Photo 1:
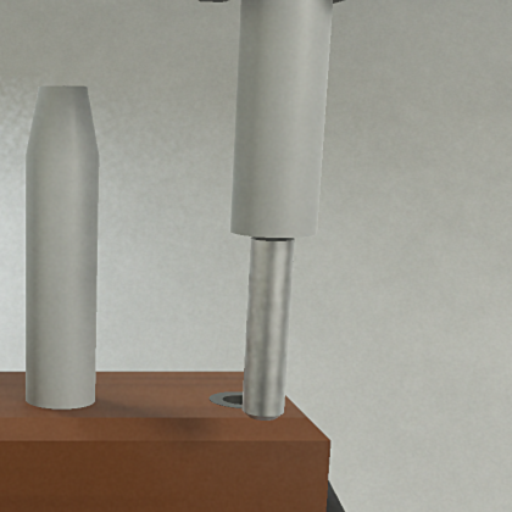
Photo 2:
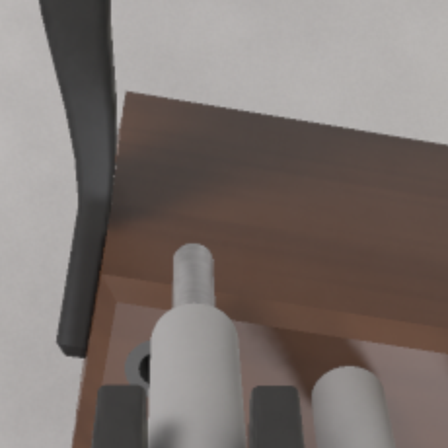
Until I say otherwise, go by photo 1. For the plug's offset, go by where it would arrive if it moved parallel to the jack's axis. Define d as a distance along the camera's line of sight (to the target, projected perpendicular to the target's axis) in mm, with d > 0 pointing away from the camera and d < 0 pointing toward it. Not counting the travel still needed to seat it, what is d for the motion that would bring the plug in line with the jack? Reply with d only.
14
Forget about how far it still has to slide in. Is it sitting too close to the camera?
Yes
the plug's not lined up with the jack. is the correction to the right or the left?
to the left
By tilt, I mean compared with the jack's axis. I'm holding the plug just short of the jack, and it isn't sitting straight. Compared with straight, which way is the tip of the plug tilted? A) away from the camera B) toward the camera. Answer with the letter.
A
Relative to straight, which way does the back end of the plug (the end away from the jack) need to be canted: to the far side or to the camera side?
Far side
